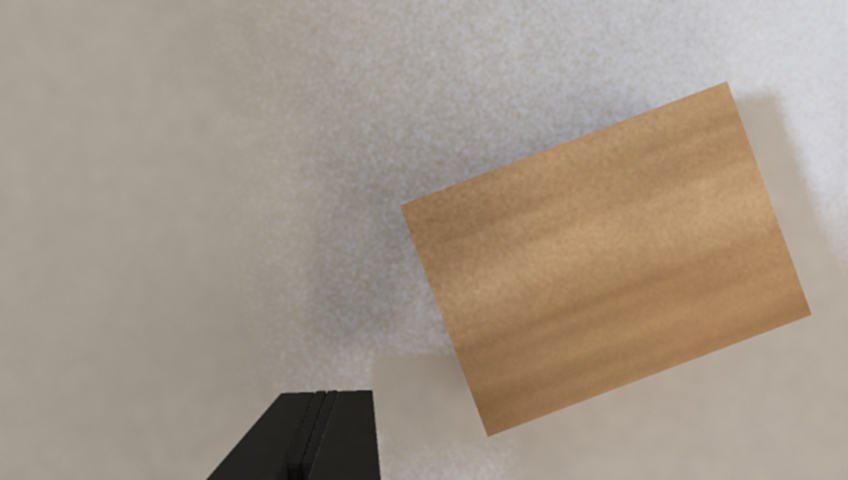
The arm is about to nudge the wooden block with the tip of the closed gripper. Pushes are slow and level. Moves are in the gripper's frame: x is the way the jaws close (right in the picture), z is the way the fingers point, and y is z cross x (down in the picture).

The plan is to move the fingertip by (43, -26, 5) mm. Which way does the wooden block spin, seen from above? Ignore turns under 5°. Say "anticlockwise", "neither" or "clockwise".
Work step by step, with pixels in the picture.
The push goes from (330, 428) to (547, 285).
In the picture, it goes mostly right.
The center of mass is at (583, 256). Projected to the push's height, it's at (589, 257).
The push's line passes through the center of mass.
Pushing right, through the center of mass, slides it with almost no turn.
Answer: neither
